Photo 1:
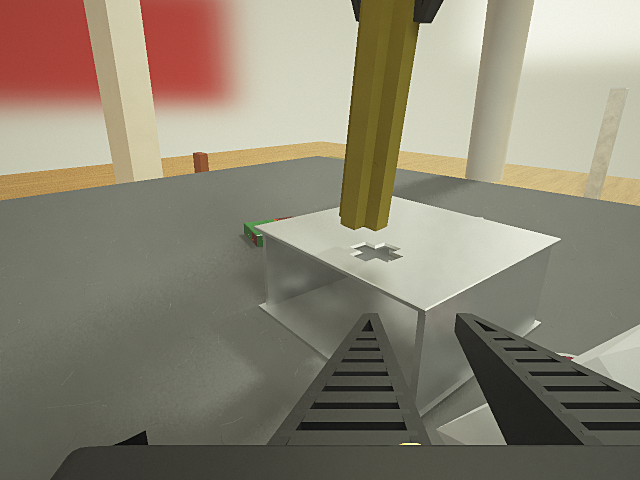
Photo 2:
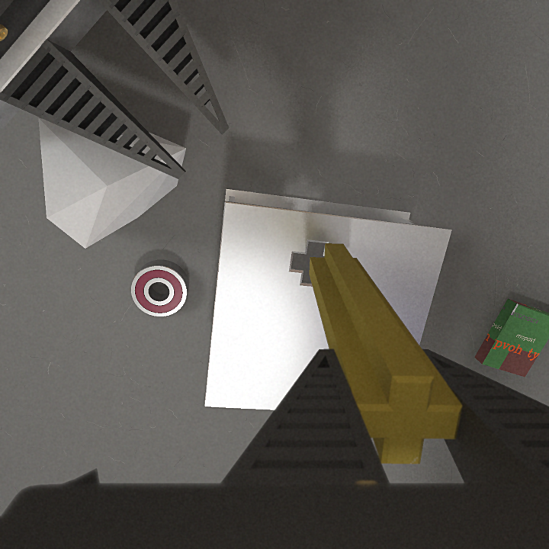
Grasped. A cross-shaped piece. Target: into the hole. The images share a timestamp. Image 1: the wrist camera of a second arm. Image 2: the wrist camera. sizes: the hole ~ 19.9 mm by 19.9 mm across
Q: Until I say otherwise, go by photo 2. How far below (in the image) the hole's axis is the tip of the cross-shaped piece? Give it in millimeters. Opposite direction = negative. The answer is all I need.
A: -3
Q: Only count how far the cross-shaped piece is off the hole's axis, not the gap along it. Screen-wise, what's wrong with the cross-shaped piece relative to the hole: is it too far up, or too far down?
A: It's too far up on the screen.
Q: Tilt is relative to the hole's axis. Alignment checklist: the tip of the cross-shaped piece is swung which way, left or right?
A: right
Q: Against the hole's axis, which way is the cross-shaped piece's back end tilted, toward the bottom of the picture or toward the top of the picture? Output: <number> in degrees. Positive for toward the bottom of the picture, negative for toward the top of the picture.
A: -1
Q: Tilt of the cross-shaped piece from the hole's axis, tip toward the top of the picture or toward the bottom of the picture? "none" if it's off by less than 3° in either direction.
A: none
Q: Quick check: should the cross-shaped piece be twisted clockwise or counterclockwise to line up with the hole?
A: clockwise
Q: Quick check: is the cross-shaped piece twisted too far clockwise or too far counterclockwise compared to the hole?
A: counterclockwise
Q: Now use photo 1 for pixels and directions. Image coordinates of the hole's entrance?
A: (375, 251)
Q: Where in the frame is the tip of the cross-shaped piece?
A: (362, 222)
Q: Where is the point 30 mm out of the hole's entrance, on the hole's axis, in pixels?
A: (379, 181)
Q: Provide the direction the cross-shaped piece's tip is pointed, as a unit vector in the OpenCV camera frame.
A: [-0.08, 0.90, 0.42]
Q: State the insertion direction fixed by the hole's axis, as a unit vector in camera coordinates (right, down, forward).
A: [-0.01, 0.94, 0.35]
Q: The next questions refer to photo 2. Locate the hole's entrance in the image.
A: (313, 263)
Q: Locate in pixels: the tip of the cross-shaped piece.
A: (332, 265)
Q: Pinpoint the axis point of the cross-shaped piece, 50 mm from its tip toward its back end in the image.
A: (355, 313)
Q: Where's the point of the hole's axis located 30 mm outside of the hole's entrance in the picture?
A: (329, 287)
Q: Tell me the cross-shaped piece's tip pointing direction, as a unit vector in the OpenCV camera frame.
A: [0.00, -0.31, 0.95]
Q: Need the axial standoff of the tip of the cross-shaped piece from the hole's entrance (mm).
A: 12 mm
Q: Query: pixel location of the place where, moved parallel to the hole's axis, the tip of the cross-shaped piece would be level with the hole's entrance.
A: (326, 257)
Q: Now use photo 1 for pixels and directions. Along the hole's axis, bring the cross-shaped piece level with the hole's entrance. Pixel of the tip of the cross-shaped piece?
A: (361, 249)
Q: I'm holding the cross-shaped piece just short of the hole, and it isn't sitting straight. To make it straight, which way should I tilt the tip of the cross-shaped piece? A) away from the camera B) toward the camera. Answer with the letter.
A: B
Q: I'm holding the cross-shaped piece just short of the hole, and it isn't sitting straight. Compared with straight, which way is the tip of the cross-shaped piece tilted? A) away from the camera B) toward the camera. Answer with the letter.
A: A
